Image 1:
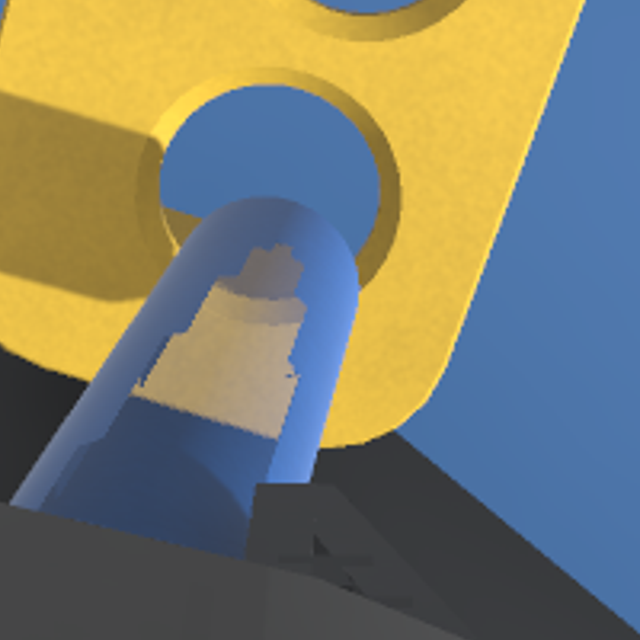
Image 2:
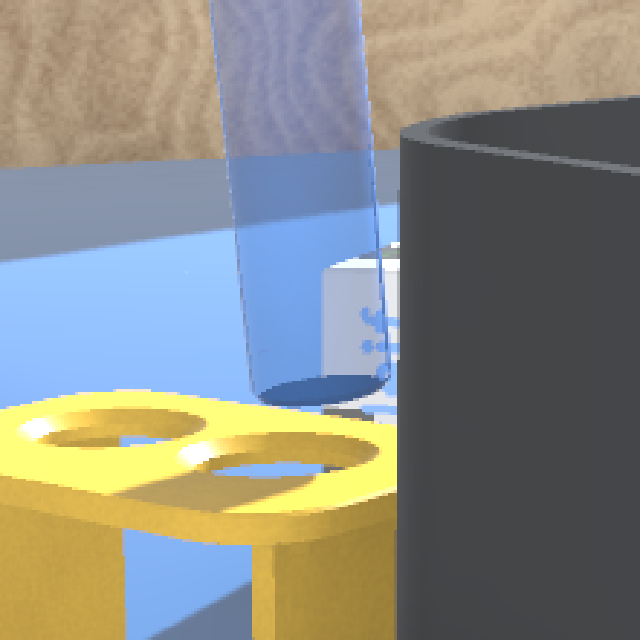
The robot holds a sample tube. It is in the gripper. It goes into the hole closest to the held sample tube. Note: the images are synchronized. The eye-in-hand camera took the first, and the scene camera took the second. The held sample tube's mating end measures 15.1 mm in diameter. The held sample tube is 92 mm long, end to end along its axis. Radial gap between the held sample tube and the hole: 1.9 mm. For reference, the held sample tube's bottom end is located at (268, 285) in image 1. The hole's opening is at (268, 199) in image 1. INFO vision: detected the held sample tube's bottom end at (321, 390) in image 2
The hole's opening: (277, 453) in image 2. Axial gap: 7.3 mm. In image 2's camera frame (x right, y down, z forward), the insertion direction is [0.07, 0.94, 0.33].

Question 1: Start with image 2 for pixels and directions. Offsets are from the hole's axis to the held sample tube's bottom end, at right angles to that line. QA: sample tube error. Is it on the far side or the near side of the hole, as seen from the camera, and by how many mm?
Near side, 1.8 mm
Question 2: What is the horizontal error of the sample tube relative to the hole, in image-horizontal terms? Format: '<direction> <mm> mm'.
right 4.8 mm
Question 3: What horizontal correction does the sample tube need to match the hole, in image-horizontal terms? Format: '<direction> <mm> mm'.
left 4.8 mm
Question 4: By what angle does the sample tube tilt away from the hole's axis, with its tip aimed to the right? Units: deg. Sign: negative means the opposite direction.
+5.3
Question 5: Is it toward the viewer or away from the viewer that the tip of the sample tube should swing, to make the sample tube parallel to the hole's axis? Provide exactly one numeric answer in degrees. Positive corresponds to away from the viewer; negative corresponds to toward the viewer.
-2.4
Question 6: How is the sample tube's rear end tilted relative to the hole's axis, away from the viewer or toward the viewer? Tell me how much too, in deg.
toward, 2.4°
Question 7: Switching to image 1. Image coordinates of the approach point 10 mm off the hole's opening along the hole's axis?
(263, 234)
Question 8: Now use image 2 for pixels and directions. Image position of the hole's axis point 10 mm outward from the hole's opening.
(276, 364)
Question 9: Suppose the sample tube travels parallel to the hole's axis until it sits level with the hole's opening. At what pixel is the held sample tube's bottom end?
(321, 456)
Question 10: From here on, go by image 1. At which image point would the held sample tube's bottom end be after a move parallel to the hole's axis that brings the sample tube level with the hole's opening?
(271, 258)
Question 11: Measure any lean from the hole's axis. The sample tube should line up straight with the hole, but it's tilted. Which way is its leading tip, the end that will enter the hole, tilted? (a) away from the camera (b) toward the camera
a
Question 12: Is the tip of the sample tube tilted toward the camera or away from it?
away
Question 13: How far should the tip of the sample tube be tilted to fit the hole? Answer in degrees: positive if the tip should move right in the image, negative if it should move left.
-4.8°
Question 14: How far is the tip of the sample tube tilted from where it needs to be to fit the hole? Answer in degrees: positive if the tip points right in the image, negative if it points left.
+4.8°
